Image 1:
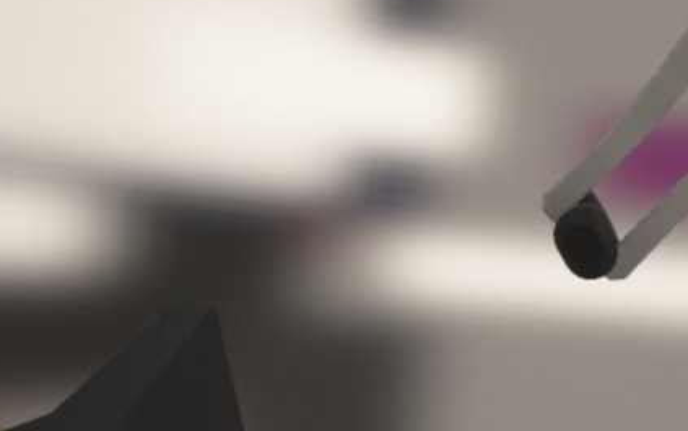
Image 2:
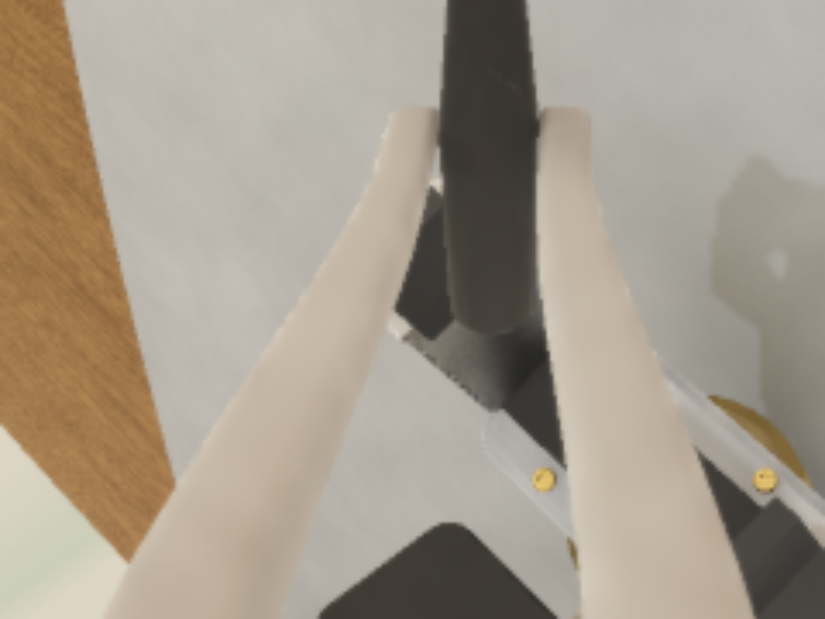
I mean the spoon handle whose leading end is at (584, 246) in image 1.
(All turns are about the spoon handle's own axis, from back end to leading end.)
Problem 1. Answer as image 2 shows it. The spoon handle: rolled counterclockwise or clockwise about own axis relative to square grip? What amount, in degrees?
Counterclockwise, 14°
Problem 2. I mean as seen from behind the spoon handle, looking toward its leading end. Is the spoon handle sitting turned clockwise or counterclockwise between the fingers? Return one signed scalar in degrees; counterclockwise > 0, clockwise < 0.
14
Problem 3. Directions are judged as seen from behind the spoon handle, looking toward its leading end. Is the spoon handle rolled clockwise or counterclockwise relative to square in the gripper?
Counterclockwise
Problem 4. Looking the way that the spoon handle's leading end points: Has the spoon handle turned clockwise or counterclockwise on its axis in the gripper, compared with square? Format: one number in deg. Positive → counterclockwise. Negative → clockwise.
14
